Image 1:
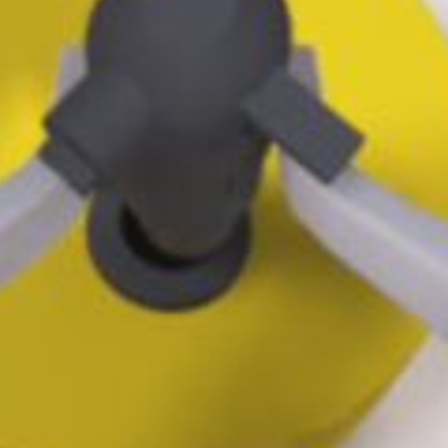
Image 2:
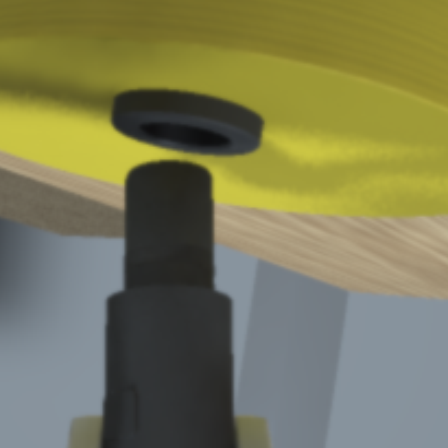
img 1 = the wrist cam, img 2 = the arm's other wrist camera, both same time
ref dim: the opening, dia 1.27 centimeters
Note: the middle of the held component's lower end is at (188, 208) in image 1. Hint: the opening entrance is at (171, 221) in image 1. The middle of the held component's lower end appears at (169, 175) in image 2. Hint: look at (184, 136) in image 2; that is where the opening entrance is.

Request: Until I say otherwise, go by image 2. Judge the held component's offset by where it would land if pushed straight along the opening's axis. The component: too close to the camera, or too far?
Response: Too close
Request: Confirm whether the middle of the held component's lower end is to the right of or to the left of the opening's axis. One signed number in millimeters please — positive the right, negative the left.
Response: -1
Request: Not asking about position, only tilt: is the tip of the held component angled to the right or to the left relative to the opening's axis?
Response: left
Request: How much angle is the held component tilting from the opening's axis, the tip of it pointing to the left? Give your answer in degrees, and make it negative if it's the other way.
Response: 9
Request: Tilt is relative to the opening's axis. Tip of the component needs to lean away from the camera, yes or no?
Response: No
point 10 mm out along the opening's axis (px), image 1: (184, 183)
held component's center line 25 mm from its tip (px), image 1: (188, 140)
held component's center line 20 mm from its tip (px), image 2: (169, 319)
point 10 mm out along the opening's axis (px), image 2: (173, 207)
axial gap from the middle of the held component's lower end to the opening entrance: 6 mm
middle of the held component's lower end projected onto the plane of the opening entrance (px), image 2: (176, 133)
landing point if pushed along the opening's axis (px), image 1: (181, 230)
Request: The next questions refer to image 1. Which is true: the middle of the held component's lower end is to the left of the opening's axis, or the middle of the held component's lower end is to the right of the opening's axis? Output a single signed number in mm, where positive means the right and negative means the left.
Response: 1
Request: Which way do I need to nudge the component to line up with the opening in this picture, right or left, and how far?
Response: Left, 1 mm
